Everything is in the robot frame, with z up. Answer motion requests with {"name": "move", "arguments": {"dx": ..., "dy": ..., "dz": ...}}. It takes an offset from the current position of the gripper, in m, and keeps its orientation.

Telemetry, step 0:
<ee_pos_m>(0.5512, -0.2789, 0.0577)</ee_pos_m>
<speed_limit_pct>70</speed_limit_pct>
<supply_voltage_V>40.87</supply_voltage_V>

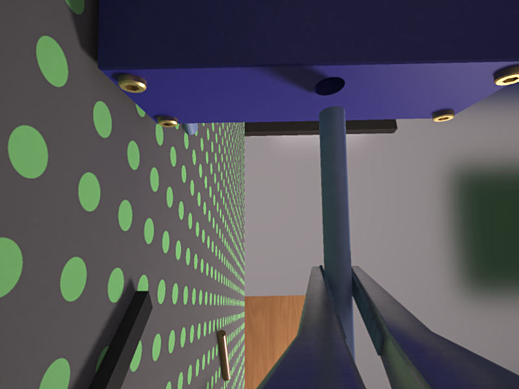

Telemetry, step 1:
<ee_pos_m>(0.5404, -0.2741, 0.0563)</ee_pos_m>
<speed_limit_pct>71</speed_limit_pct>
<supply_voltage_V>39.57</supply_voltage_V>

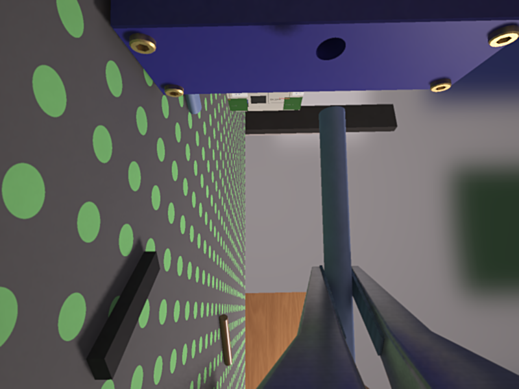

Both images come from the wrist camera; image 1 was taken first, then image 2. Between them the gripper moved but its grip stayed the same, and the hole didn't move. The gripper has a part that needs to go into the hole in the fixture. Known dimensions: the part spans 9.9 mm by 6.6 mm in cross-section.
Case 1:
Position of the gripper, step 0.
(0.5512, -0.2789, 0.0577)
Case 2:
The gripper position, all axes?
(0.5404, -0.2741, 0.0563)
